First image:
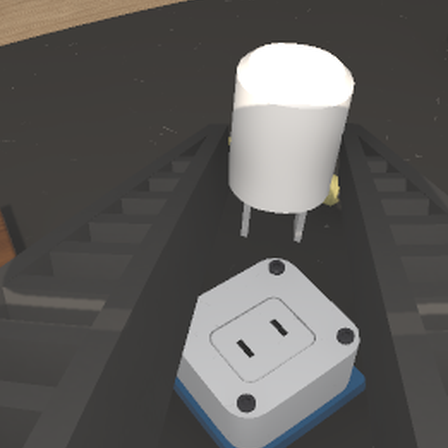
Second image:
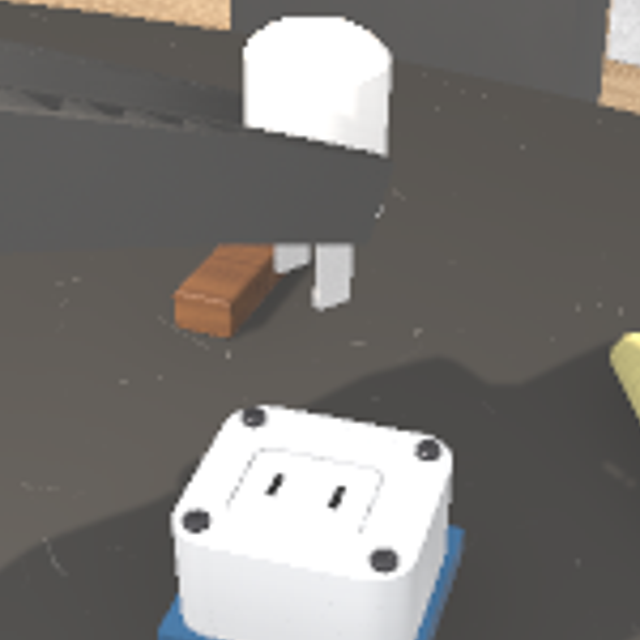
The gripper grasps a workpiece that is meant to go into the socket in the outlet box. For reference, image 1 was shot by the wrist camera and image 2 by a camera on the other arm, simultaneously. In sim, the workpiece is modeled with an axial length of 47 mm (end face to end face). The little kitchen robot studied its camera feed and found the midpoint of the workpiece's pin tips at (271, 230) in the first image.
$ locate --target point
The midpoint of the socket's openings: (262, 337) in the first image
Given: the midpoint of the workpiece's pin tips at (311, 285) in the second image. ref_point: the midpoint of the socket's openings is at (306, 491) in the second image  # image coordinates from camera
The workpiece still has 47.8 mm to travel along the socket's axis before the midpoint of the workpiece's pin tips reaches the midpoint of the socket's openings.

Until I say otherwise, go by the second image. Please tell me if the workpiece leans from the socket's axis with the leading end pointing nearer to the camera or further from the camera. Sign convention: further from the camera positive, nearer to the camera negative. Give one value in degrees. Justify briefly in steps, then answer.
Leading end at (311, 285)
30 mm back along its center line: (315, 136)
If it were straight, that would be at (309, 130)
The difference has a component of 5.5 px nearer to the camera
At about 2.66 px/mm, that's 5.5 / 2.66 = 2.1 mm
Its back end leans asin(2.1 / 30) = 4° that way, so its leading end points further from the camera
So: 4
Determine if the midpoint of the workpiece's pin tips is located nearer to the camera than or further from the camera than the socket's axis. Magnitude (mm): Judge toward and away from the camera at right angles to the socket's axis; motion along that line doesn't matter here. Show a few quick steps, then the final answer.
The second image: leading end at (311, 285), socket at (306, 491)
The first image: leading end at (271, 230), socket at (262, 337)
Let g be the gap along the axis, d the offset away from the second image's camera, and s the offset to the right in the second image
s ≈ 1.6 mm
In the second image it looks 35.9 mm out along the axis: 0.76 g + 0.65 d = 35.9
In the first image it looks 1.3 mm across the axis (right is positive): -0.83 d + 0.55 s = 1.3
Solving: g = 47.7 mm, d = -0.5 mm
So: nearer, 0.5 mm
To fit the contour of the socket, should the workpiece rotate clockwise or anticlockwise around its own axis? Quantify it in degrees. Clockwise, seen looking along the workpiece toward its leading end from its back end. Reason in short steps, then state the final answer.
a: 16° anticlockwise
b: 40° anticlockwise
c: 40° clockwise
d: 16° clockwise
Across its leading end, its midline runs from (296, 290) to (326, 280)
Matched to the socket, that would run from (306, 295) to (317, 275)
So it's rolled about 40° clockwise
So: b
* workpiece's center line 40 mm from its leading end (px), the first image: (292, 97)
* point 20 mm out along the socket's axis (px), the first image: (263, 299)
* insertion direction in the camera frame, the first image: [-0.07, 0.76, 0.65]
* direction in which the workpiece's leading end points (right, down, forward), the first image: [-0.14, 0.75, 0.65]
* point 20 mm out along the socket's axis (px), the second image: (304, 410)
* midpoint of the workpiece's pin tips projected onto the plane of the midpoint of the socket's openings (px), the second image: (314, 492)
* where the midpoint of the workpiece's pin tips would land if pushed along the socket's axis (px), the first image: (266, 335)
